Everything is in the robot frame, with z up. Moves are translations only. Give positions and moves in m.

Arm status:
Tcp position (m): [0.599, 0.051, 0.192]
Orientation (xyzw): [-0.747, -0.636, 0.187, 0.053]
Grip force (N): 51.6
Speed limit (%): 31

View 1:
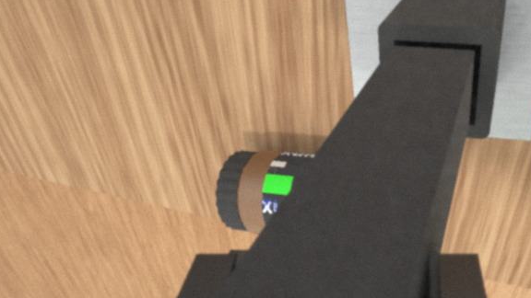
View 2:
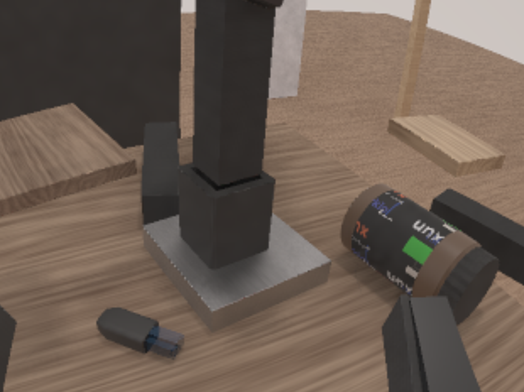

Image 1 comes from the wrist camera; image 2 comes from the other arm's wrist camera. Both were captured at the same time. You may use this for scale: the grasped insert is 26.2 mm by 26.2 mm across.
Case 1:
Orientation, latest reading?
[-0.747, -0.636, 0.187, 0.053]
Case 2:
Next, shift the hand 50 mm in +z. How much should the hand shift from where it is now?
[0.000, 0.000, 0.050]
